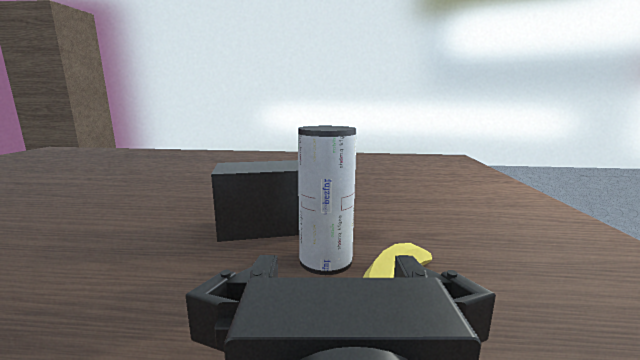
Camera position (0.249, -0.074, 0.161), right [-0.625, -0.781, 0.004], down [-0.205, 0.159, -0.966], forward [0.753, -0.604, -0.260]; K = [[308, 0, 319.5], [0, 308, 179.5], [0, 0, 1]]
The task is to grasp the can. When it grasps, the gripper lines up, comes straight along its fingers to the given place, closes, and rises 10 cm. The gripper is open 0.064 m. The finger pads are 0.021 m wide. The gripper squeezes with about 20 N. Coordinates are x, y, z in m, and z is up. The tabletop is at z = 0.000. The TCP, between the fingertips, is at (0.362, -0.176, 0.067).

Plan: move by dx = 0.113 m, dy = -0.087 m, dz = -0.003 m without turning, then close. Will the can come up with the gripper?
Yes

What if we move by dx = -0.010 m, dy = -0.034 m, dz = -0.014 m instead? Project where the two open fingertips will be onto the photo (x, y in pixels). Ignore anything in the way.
(335, 280) and (440, 280)

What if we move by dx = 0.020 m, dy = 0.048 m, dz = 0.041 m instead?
(165, 212) and (300, 212)
